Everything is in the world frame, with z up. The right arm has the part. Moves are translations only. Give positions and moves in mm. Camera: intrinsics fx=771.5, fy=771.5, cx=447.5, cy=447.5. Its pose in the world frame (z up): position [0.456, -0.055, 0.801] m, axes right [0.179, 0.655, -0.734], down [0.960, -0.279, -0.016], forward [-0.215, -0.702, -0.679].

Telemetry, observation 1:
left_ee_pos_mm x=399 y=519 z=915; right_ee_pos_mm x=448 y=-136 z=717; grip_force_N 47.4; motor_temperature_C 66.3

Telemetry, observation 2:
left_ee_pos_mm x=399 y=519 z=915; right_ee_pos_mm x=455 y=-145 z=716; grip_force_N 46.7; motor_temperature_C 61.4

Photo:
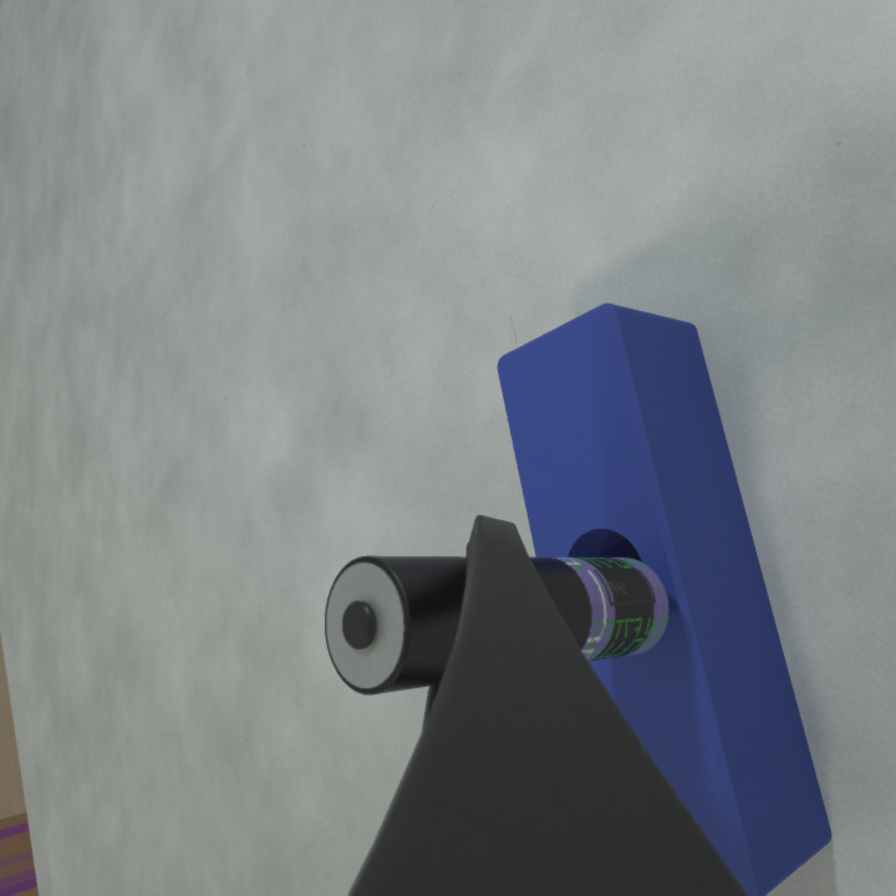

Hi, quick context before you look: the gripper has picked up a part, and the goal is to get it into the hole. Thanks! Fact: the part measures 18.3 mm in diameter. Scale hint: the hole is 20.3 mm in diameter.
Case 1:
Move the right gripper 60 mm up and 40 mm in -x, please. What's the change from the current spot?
x=-40 y=0 z=60

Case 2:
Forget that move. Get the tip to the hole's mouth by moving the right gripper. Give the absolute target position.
x=449 y=-154 z=709
